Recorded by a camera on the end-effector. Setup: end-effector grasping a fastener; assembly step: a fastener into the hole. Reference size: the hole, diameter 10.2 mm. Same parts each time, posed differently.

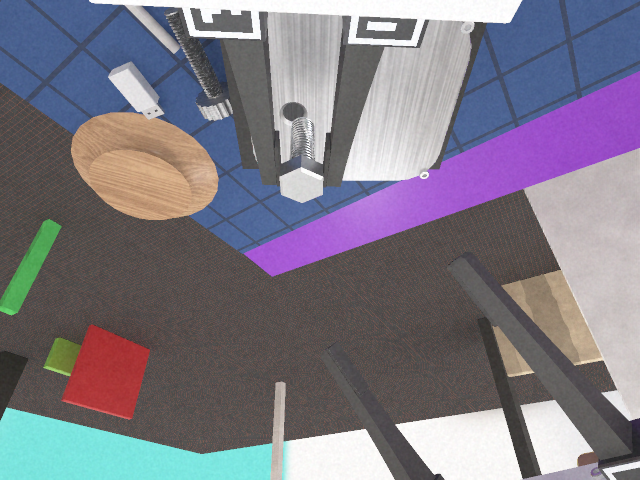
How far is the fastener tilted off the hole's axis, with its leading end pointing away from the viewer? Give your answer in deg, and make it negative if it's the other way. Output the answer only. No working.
0
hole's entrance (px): (293, 114)

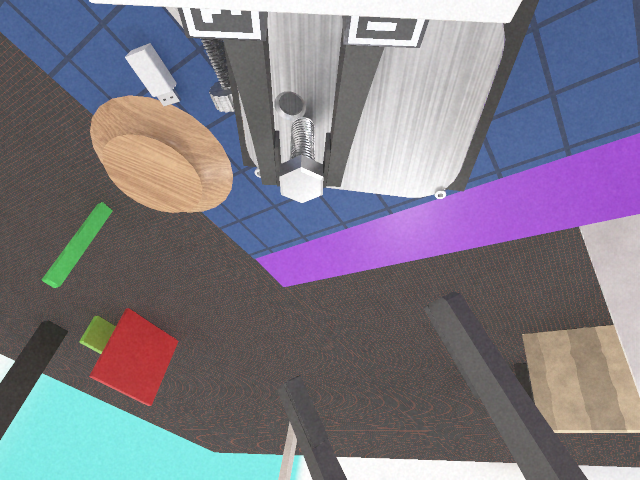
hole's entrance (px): (290, 106)

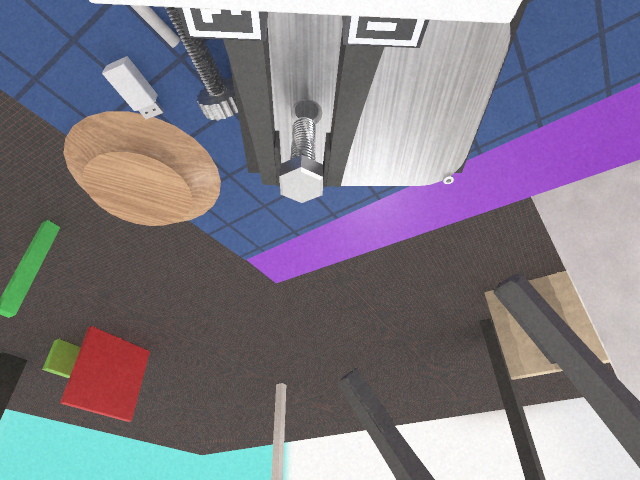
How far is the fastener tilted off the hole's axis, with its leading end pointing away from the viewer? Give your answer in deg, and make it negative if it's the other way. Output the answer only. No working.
0
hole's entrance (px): (306, 113)

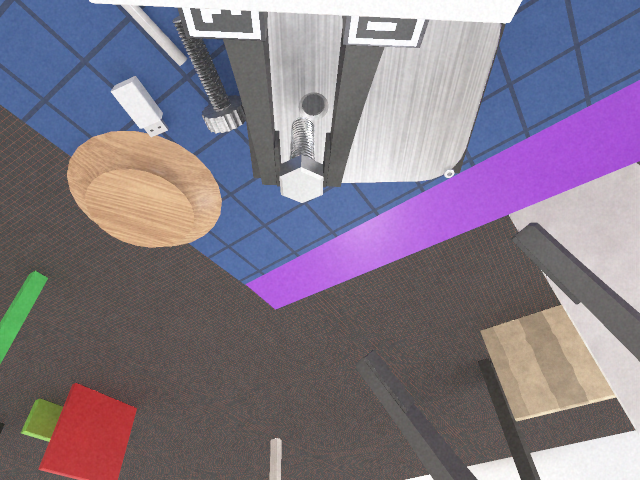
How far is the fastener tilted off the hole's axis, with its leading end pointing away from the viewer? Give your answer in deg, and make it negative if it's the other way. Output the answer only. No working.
-7
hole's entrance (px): (313, 106)

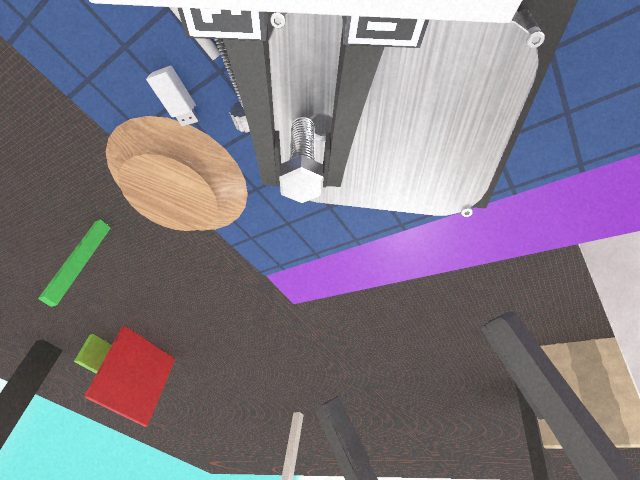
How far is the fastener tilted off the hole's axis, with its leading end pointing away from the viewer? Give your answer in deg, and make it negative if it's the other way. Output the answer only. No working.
-2
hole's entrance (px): (321, 127)
